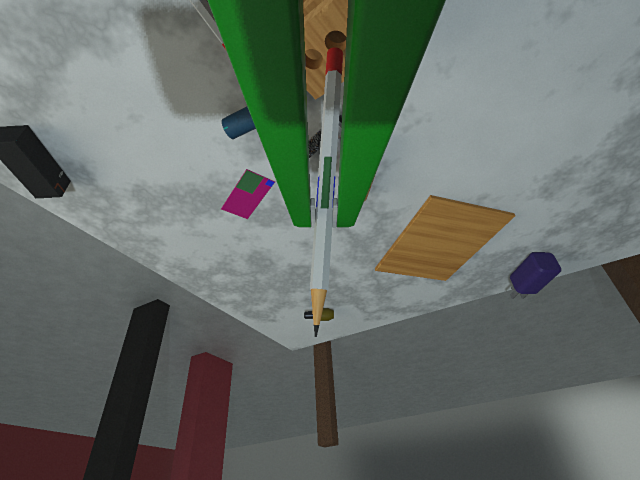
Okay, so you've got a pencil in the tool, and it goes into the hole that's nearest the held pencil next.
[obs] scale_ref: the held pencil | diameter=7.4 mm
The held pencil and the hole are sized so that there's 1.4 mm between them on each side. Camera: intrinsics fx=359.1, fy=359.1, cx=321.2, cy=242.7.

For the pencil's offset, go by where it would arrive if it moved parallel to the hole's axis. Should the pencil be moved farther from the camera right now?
No

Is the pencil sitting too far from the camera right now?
Yes

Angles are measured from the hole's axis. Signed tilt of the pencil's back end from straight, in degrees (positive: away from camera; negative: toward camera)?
+16°

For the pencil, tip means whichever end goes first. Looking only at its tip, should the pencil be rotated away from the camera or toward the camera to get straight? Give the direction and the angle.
Away from the camera, 16°

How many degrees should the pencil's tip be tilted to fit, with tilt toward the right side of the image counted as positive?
5°

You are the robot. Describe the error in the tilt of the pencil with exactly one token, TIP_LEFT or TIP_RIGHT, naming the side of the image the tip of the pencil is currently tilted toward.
TIP_LEFT
